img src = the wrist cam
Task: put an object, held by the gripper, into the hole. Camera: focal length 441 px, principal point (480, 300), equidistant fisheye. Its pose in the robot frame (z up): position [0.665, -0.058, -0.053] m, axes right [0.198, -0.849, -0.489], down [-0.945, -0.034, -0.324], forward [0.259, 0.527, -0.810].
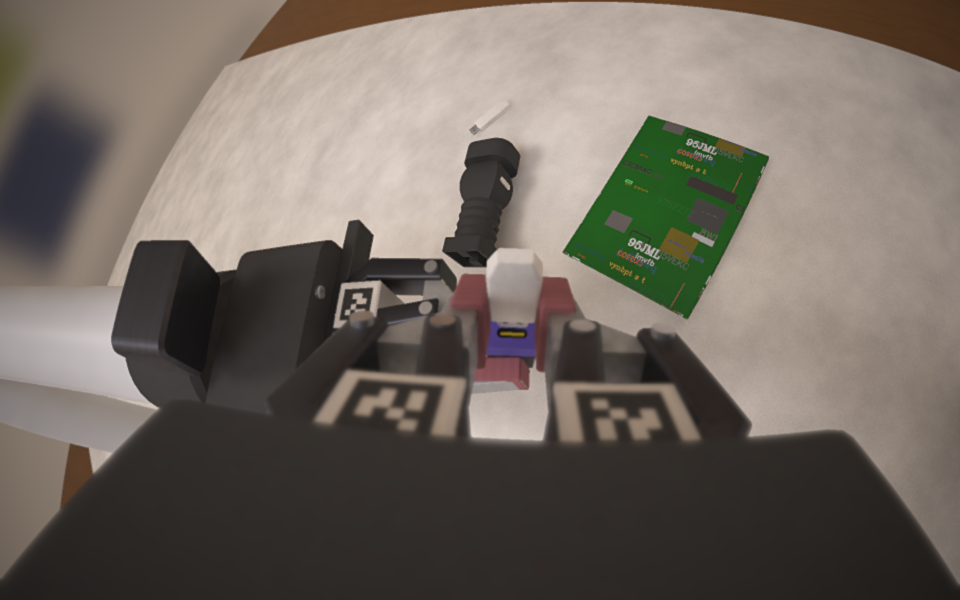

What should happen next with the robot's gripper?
It's lined up and straight, so slide it straight in.

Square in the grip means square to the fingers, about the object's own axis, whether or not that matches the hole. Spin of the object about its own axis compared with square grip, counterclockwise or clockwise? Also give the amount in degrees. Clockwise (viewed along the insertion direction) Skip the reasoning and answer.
0°

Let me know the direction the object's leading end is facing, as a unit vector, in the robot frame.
[-0.11, 0.43, -0.90]

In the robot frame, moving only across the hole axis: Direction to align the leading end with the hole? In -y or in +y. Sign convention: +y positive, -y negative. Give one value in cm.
0.0

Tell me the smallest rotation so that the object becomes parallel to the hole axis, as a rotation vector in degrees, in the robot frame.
[0, 0, 0]
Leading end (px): (512, 322)
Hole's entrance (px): (512, 333)
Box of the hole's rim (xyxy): [496, 327, 527, 338]
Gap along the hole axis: 0.9 cm
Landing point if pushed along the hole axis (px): (512, 333)
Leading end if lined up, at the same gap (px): (512, 322)
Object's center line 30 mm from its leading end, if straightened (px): (514, 273)
